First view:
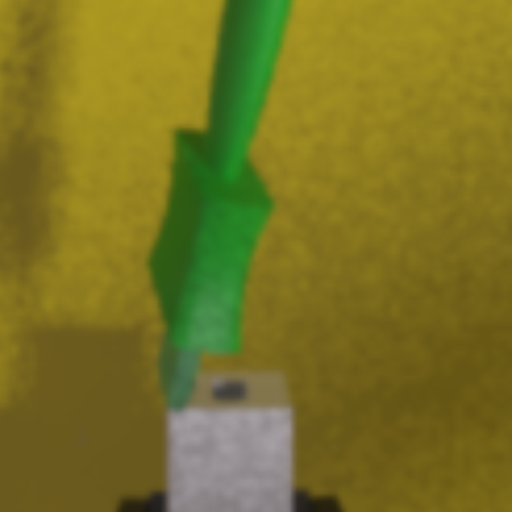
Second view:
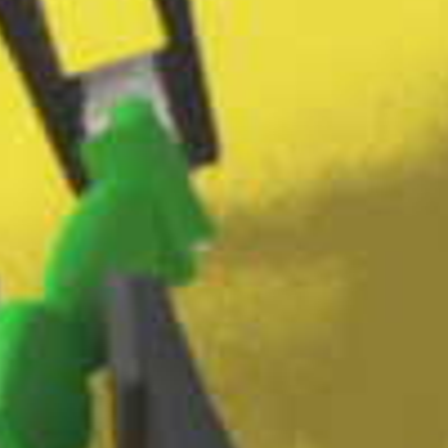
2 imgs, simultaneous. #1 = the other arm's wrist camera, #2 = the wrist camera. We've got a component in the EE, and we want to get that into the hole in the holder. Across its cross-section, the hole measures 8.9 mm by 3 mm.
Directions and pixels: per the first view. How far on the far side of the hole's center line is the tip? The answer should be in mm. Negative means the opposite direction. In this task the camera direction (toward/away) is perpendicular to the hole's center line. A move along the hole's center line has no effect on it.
-6.5
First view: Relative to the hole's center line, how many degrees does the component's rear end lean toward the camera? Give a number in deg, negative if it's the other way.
15
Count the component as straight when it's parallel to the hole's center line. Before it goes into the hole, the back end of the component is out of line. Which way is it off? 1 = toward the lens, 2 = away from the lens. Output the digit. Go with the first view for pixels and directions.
1
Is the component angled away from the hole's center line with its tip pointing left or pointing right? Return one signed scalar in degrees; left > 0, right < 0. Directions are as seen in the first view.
12
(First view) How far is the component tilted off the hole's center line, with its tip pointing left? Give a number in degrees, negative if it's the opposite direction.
12
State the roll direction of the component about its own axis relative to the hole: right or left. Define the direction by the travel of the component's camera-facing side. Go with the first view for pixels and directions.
right
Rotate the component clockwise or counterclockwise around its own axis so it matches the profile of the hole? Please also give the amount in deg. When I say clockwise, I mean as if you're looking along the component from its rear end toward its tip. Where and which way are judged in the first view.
clockwise, 12°
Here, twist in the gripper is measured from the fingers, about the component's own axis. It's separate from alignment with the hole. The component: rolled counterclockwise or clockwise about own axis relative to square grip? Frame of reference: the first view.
counterclockwise
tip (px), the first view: (170, 393)
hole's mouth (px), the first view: (229, 390)
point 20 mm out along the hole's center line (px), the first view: (228, 152)
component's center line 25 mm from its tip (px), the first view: (237, 91)
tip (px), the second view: (173, 150)
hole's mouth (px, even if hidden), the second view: (149, 205)
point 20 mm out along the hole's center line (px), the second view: (166, 309)
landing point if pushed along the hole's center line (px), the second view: (172, 145)
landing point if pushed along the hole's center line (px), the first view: (171, 406)
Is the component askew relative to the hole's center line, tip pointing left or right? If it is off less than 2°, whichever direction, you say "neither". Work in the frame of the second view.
right
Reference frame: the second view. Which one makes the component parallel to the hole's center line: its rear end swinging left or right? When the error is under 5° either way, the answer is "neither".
right
